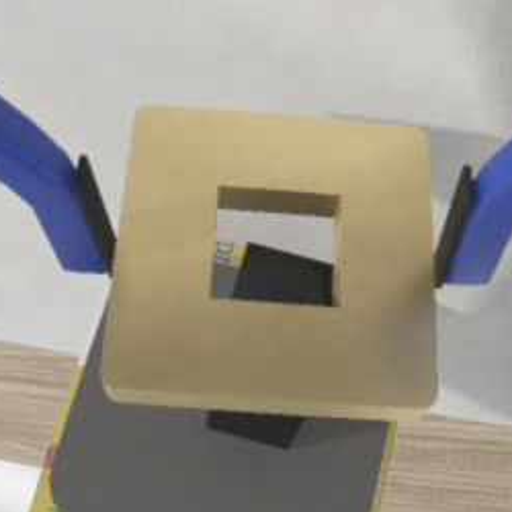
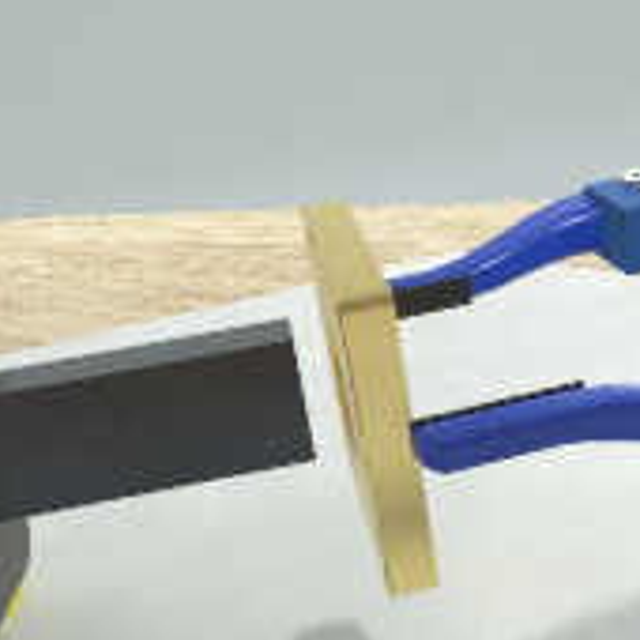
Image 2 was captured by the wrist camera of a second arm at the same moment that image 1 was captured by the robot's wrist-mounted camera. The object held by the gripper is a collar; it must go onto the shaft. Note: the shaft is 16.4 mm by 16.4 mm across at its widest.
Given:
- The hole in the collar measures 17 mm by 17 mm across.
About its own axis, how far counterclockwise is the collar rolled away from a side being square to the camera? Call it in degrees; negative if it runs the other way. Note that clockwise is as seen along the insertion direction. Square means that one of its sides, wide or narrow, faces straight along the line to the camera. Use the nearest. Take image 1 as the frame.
8
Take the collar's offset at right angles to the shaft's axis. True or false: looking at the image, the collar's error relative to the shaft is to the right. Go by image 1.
False
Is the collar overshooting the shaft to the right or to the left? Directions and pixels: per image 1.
left
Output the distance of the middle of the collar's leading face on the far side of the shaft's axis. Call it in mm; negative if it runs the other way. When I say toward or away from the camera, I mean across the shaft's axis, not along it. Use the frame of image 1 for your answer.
2.6
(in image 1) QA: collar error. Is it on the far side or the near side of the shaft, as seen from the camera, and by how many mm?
Far side, 2.6 mm
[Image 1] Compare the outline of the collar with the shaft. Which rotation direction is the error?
Counterclockwise
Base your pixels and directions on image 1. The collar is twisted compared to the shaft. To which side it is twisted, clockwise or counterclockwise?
Counterclockwise
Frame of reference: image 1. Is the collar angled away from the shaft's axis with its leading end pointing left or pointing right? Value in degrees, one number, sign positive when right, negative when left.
1
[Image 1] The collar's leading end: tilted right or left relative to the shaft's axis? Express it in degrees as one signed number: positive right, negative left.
1
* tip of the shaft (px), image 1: [288, 304]
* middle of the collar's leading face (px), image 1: [273, 266]
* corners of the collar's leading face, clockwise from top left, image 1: [138, 129], [417, 152], [425, 423], [103, 401]
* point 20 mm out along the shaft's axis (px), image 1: [308, 239]
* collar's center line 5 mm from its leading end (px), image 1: [276, 250]
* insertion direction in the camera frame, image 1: [-0.08, 0.37, 0.93]
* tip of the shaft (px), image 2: [302, 386]
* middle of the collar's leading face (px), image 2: [342, 391]
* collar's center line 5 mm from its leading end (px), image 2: [377, 384]
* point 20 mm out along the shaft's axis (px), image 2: [446, 358]
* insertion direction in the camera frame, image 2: [-0.98, 0.19, -0.09]
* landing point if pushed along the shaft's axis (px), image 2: [305, 398]
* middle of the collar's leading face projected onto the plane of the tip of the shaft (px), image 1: [269, 281]
